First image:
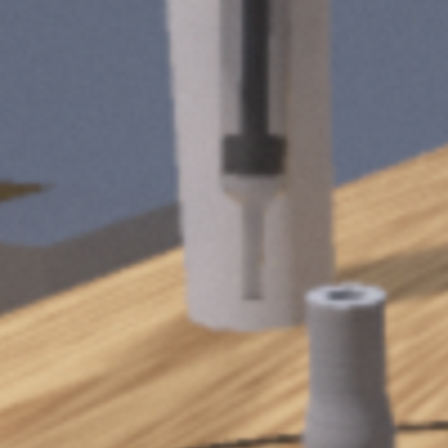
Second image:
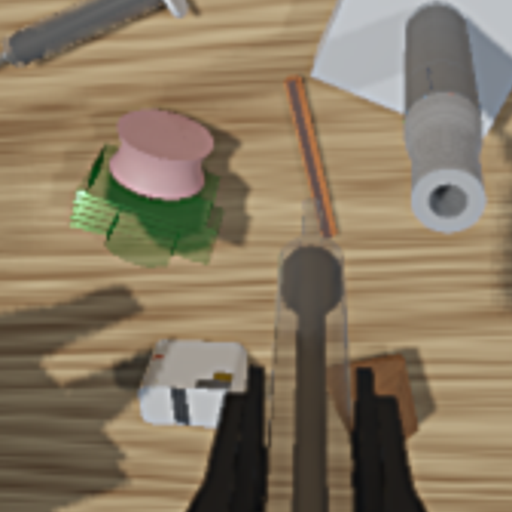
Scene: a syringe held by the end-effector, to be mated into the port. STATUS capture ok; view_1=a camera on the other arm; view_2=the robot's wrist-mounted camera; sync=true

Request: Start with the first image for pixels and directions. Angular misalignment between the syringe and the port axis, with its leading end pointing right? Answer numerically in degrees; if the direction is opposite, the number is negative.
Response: -3
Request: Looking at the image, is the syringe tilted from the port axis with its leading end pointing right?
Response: no
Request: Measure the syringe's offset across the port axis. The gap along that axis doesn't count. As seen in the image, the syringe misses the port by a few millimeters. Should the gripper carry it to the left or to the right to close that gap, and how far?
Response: To the right, 16.7 mm
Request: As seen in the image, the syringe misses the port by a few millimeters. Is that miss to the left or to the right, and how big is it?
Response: To the left, 16.7 mm
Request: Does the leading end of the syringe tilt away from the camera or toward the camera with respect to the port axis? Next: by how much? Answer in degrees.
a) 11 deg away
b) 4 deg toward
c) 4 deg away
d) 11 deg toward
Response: b
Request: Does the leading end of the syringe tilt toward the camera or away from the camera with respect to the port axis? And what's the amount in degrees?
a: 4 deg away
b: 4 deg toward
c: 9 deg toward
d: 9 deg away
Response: b
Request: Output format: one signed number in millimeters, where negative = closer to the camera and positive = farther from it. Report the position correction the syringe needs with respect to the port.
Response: 20.8
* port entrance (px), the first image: (346, 295)
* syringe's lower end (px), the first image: (252, 298)
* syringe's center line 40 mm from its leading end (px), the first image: (255, 57)
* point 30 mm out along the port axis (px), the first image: (341, 132)
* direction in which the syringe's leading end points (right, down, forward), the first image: [-0.02, 0.97, 0.26]
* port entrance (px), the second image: (448, 201)
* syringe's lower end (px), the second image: (311, 204)
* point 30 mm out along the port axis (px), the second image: (454, 297)
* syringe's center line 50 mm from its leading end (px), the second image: (310, 392)
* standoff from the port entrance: 5.6 mm
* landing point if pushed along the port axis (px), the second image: (314, 188)
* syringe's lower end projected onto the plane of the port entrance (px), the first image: (253, 330)
